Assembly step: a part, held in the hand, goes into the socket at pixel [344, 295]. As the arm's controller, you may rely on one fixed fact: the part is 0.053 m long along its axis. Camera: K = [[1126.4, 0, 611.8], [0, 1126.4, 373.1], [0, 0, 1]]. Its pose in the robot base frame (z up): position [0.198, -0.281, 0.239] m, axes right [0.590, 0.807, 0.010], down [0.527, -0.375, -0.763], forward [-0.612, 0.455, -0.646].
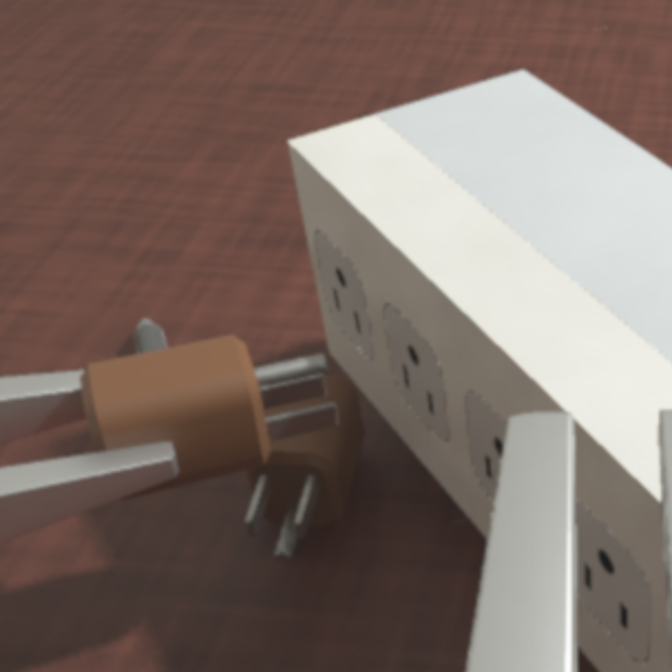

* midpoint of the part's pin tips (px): [328, 382]
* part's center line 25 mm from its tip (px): [223, 406]
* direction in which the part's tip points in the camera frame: [0.91, -0.22, 0.36]
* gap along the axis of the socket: 19 mm
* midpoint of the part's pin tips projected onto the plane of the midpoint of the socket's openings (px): [399, 352]
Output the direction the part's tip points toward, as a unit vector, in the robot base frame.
[0.20, 0.98, -0.05]
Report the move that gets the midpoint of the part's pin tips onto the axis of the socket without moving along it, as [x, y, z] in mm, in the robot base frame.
[-31.7, 0.0, -1.1]
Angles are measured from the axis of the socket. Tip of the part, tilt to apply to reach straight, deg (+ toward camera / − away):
-6.9°
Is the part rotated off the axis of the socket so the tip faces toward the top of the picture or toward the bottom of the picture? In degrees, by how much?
9.4 degrees down
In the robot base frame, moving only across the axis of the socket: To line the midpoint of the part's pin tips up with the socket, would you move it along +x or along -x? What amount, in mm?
32 mm -x
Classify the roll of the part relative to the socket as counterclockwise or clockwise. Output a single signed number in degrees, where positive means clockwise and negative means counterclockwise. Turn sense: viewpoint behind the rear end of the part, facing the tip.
-1.5
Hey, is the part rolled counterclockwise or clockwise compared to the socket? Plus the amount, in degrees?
1.5 degrees counterclockwise
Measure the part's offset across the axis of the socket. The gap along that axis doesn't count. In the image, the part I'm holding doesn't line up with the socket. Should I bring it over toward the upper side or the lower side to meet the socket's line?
upper
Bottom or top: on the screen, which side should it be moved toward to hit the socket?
top
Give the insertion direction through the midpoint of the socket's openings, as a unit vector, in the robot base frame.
[0.00, 1.00, 0.00]
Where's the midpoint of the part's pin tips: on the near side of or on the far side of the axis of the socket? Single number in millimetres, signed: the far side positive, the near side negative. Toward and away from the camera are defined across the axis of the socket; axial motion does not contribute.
-25
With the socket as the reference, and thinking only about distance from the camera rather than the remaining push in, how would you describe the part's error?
Closer to the camera than the target
